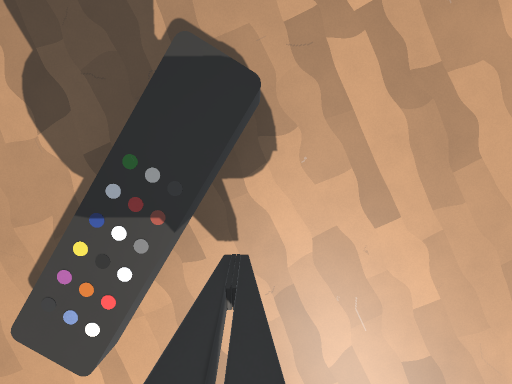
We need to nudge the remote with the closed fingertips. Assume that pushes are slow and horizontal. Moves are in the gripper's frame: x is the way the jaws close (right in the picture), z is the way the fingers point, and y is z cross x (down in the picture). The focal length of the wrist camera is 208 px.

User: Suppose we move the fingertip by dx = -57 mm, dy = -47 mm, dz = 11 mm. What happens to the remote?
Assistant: It slides, and turns counterclockwise by about 30° (seen from above).

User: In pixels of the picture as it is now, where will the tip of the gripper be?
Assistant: [117, 166]

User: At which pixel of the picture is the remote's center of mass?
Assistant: [142, 209]

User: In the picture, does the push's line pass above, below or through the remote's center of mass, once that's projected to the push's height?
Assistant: Above it
